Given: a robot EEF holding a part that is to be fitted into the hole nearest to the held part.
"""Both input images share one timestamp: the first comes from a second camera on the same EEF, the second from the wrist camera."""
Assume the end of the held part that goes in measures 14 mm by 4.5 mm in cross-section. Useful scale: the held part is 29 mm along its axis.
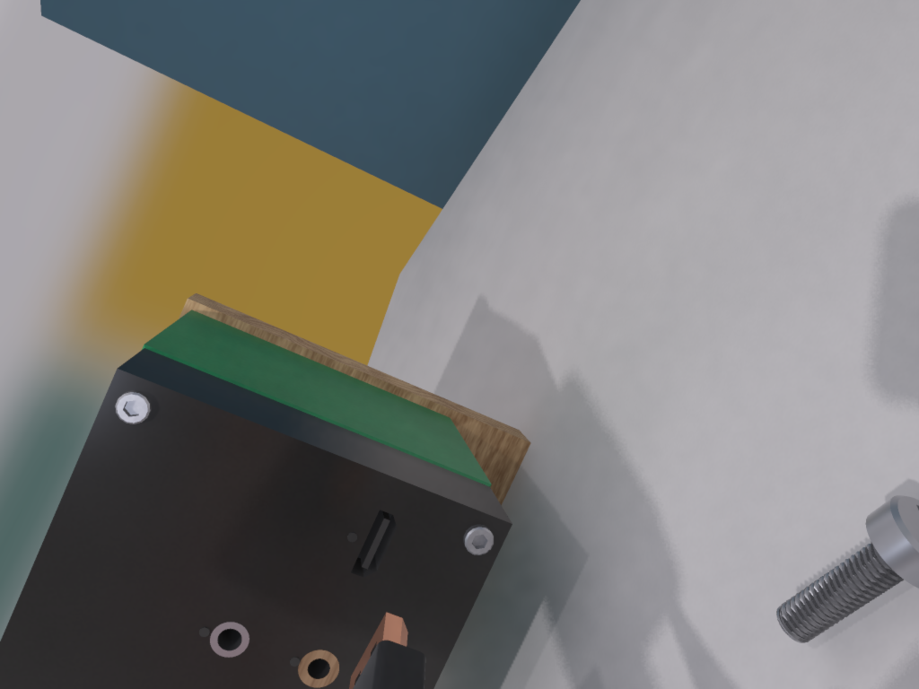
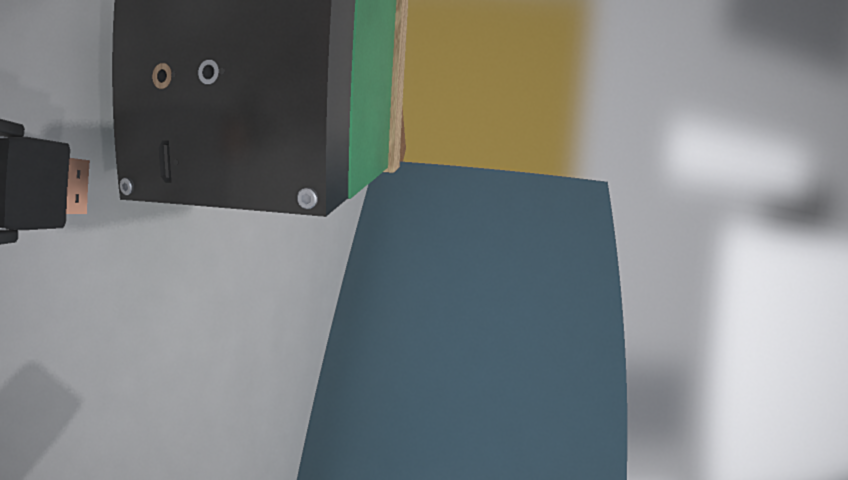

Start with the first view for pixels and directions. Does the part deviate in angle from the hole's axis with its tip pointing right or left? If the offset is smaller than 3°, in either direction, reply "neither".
Right

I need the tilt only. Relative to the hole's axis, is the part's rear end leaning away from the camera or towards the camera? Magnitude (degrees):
12° away

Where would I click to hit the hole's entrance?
(376, 545)

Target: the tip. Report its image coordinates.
(381, 648)

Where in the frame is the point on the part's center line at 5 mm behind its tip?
(378, 673)

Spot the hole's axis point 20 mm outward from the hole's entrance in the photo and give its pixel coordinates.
(383, 591)

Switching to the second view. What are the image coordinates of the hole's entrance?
(164, 161)

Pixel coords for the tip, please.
(83, 186)

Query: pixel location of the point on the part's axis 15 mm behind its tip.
(42, 184)

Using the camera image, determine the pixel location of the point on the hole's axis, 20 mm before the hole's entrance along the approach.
(125, 174)

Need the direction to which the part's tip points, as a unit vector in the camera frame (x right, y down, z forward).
[0.06, -0.06, 1.00]

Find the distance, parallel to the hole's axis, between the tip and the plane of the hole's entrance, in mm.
38.9 mm

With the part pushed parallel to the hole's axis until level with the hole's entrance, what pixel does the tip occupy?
(167, 159)

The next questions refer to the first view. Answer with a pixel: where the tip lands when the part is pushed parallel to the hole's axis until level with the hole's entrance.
(367, 546)
